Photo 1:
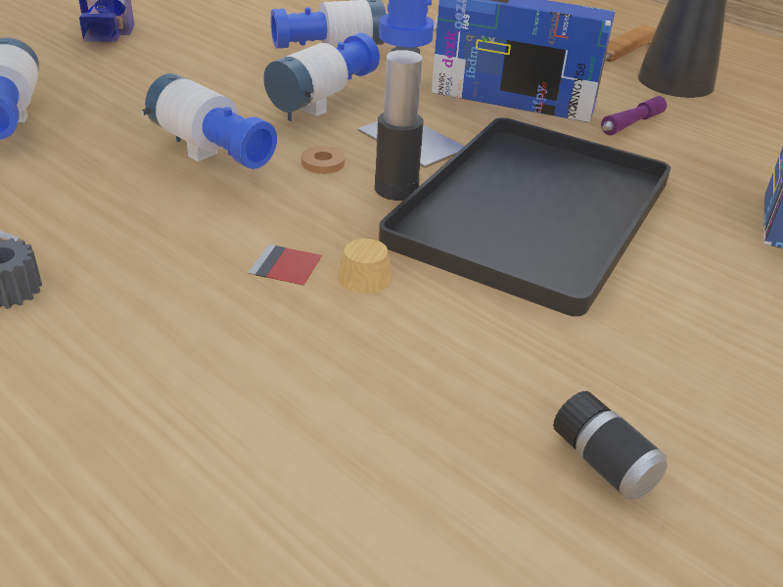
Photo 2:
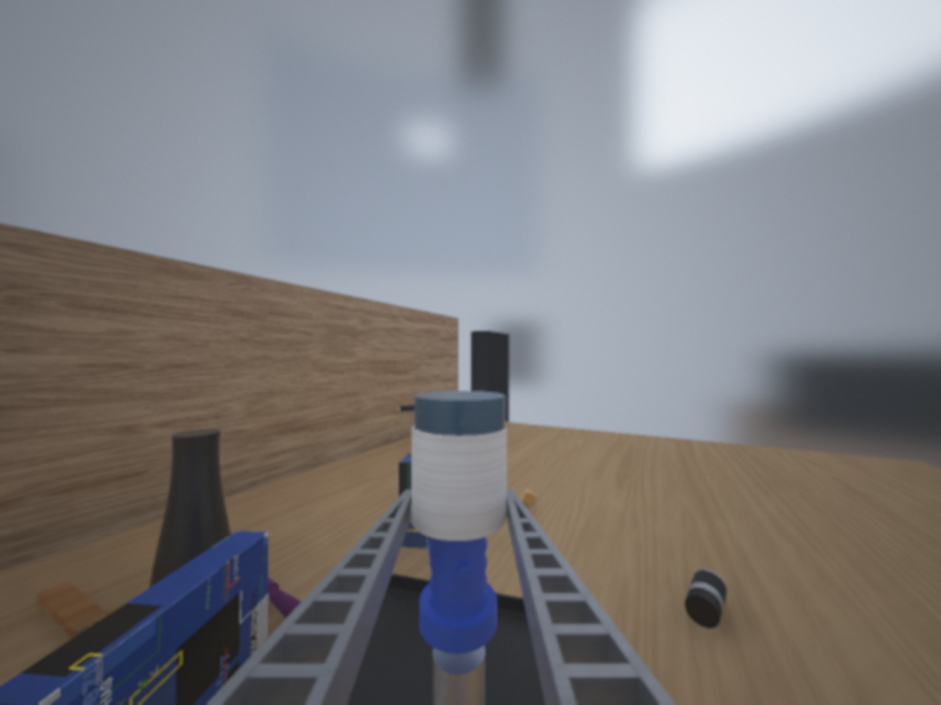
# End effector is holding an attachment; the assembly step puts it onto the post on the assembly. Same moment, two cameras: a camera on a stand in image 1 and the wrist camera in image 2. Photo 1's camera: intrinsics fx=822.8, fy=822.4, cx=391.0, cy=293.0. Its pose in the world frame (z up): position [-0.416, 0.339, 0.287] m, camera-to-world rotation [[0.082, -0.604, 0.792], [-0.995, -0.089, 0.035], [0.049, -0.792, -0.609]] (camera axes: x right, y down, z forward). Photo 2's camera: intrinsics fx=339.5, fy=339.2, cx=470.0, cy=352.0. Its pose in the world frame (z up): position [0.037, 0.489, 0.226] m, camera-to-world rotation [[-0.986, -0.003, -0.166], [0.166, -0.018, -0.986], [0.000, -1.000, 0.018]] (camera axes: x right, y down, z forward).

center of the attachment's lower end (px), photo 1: (405, 37)
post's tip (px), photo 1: (404, 56)
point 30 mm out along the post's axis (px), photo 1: (407, 1)
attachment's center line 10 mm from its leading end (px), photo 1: (406, 19)
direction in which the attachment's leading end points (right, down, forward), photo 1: [-0.05, 0.79, 0.61]
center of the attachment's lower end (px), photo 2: (458, 621)
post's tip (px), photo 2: (459, 650)
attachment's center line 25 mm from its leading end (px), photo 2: (458, 554)
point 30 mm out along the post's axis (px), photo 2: (459, 570)
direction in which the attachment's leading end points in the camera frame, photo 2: [-0.01, 1.00, -0.02]
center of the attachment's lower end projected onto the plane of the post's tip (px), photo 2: (458, 650)
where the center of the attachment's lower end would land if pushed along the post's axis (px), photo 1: (404, 56)
